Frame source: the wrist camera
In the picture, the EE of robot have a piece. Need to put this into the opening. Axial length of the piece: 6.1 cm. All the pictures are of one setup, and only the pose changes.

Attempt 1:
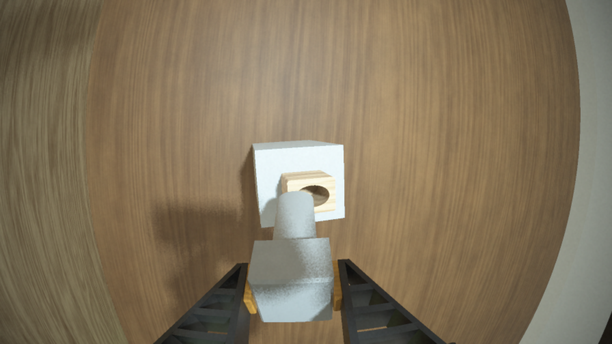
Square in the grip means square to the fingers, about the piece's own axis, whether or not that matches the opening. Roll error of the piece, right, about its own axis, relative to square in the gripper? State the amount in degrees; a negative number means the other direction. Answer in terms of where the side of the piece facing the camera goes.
0

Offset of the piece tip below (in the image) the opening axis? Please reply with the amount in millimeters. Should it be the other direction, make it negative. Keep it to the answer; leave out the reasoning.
0.1

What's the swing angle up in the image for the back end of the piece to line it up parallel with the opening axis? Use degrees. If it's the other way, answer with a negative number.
18
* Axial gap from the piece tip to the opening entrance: 3.7 mm

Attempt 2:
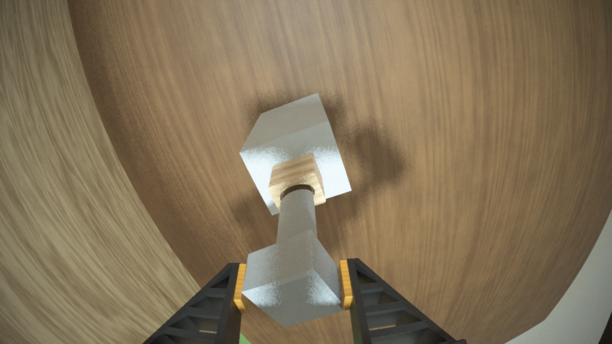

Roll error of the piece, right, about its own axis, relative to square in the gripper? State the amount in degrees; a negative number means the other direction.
-25

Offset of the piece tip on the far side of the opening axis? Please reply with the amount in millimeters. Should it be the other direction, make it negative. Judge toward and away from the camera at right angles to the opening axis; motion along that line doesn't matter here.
0.0

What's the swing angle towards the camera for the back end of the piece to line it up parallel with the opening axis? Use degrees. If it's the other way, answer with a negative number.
0
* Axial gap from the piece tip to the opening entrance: 4.1 mm

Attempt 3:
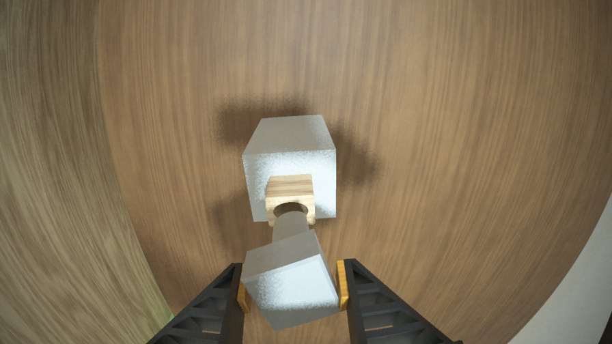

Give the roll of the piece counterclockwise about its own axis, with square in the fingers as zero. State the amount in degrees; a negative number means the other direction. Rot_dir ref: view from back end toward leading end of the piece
17

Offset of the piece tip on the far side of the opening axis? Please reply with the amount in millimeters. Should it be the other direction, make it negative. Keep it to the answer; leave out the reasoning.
2.7

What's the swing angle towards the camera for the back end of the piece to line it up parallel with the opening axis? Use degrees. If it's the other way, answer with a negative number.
-13
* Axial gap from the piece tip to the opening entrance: 5.2 mm

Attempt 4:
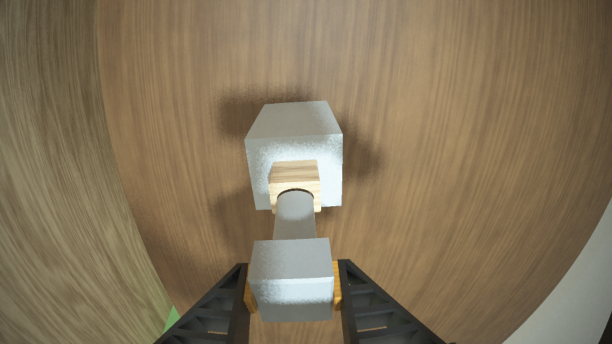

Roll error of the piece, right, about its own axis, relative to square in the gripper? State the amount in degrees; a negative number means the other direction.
0

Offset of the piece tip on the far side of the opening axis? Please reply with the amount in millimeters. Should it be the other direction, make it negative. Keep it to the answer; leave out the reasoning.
0.0

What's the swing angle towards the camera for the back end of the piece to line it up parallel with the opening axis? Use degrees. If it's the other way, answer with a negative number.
0
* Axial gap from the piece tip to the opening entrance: 1.0 mm

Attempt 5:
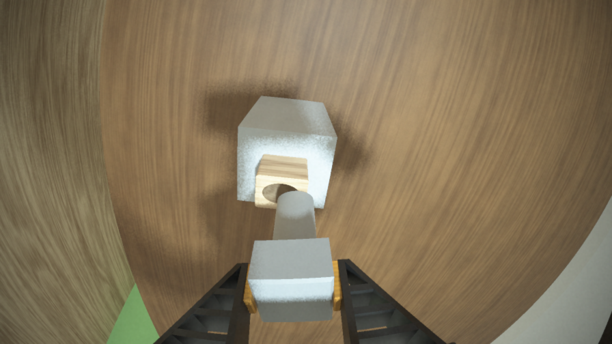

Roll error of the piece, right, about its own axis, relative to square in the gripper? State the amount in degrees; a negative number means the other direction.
0

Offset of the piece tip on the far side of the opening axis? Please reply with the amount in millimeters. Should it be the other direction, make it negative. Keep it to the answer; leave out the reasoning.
2.6

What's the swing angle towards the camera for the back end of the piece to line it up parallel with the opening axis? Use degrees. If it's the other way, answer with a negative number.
0
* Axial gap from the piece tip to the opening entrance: 0.1 mm

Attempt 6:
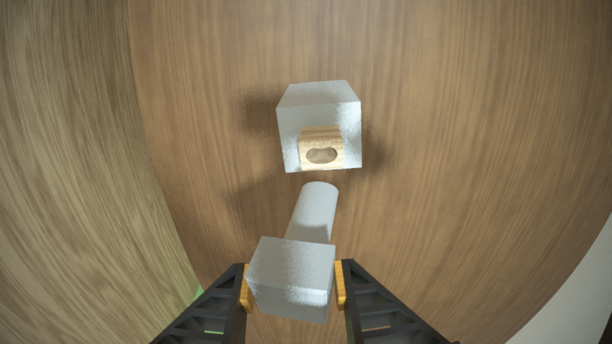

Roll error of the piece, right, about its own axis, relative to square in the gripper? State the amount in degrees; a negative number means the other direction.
-1

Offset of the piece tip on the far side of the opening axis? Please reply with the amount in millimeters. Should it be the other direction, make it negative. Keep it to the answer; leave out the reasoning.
3.2

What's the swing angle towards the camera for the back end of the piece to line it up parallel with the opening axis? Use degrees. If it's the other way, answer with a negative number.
5
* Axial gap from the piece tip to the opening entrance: 31.5 mm

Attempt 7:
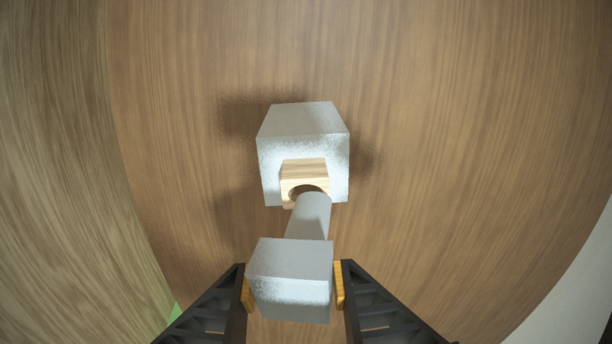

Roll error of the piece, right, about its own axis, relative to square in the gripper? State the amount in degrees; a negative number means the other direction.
-2

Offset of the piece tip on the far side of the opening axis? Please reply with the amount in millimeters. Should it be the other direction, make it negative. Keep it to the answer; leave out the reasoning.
-1.6
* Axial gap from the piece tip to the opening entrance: 8.5 mm
